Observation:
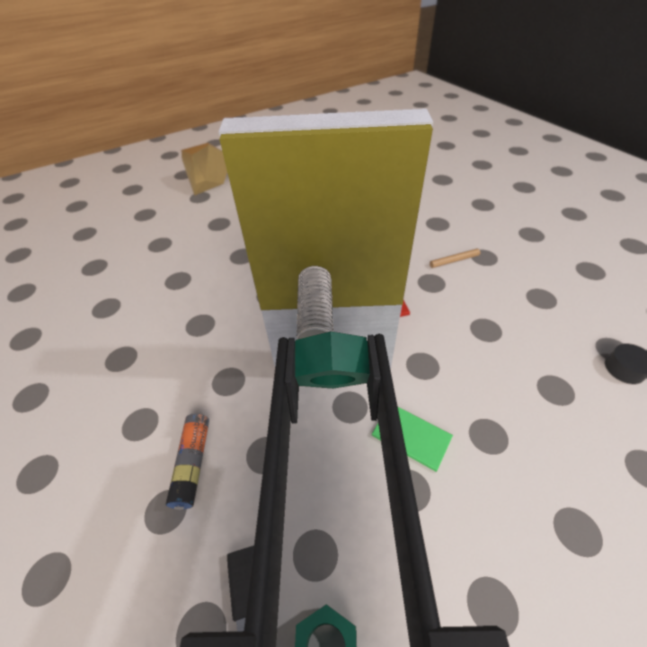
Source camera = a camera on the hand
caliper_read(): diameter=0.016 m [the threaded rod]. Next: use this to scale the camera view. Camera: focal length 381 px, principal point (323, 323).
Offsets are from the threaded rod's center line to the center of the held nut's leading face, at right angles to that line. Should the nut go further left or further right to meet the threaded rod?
left
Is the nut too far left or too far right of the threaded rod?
right
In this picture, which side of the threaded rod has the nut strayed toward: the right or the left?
It has strayed toward the right.
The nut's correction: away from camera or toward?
Away from the camera.
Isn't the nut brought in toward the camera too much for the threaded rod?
Yes
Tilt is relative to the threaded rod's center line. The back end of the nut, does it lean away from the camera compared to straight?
Yes
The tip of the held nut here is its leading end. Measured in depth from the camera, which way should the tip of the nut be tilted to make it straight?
Away from the camera
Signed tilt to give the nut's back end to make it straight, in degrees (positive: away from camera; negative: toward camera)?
-19°
